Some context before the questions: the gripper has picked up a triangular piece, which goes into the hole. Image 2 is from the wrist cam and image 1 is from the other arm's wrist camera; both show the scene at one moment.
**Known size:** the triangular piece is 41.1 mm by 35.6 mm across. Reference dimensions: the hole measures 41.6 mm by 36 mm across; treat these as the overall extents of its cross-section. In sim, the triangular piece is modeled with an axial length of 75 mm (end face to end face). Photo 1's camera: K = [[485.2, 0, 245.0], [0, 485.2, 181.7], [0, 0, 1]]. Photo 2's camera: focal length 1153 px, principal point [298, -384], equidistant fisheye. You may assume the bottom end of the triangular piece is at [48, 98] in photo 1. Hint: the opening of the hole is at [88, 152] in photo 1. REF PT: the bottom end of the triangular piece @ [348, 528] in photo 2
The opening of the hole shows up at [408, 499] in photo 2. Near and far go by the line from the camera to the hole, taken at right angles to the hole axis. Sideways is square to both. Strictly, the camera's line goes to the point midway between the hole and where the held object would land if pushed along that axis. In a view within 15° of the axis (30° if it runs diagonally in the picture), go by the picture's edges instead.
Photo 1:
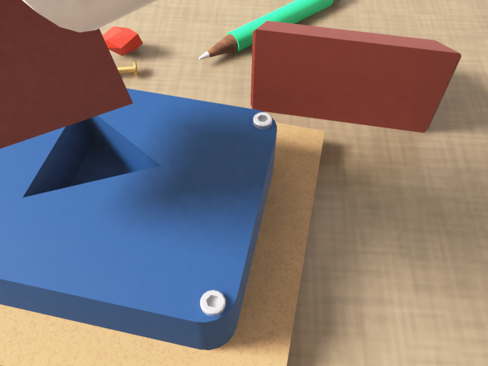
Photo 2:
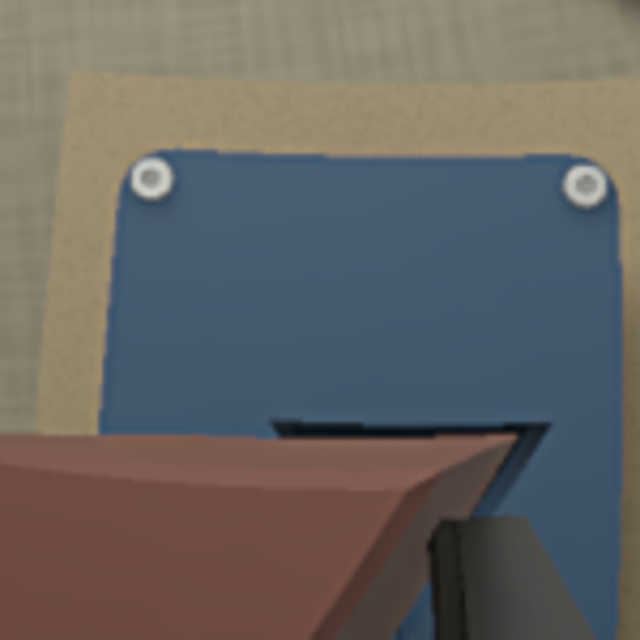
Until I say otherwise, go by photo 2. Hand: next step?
Tilt the triangular piece's back end 9 deg right and 4 deg down in the image, pivoting on its tip. Roll it 3 deg clockwise, as seen from its back end. Move the triangular piece 7.3 mm right and 0.8 mm down in the image. Then guide it straight in.
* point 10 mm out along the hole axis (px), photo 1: [80, 130]
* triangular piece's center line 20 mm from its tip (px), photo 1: [9, 42]
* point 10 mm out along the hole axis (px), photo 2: [408, 509]
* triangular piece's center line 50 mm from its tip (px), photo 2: [228, 582]
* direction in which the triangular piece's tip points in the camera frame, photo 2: [0.23, 0.62, 0.75]
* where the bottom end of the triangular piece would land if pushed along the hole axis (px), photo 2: [357, 496]
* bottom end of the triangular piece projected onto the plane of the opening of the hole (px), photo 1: [78, 169]
